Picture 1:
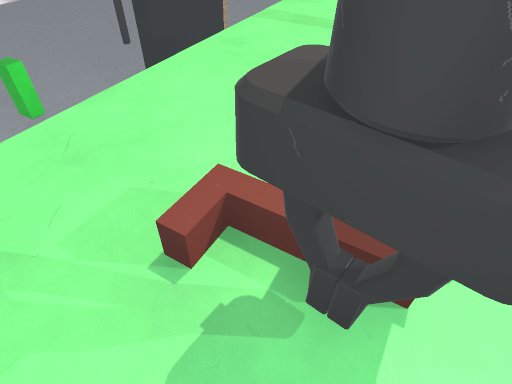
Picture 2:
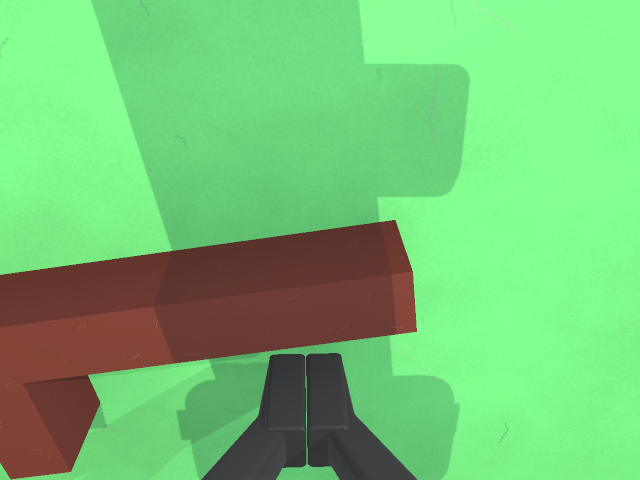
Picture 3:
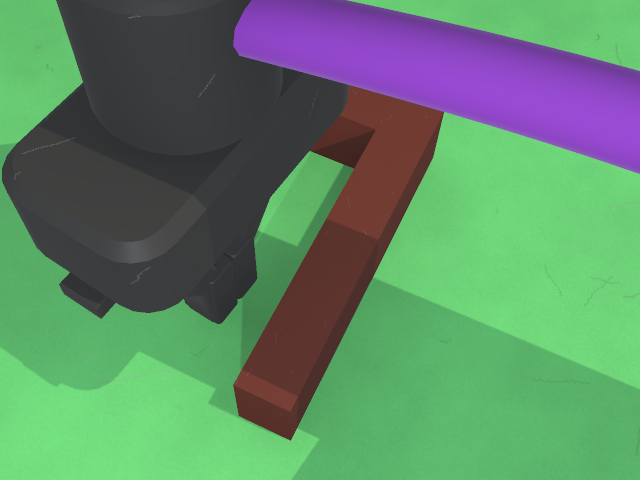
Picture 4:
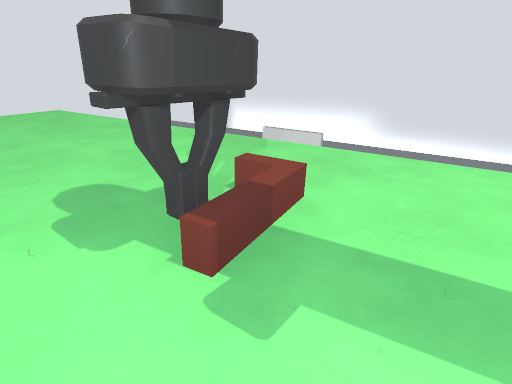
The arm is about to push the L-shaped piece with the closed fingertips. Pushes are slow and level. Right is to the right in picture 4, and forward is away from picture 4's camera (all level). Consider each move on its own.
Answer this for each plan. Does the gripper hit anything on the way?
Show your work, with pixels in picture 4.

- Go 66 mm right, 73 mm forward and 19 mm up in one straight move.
Path of the gripper's tip: (188, 211) to (288, 152)
Height above the table: 12 mm to 31 mm
After 64 mm, a finger hits the L-shaped piece at (261, 162).
Answer: Yes.

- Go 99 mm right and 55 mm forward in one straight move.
Path of the gripper's tip: (188, 211) to (331, 185)
Height above the table: 12 mm to 12 mm
After 27 mm, a finger hits the L-shaped piece at (247, 180).
Answer: Yes.

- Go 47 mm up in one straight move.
Path of the gripper's tip: (188, 211) to (184, 134)
Height above the table: 12 mm to 58 mm
Nothing is in the way.
Answer: No.
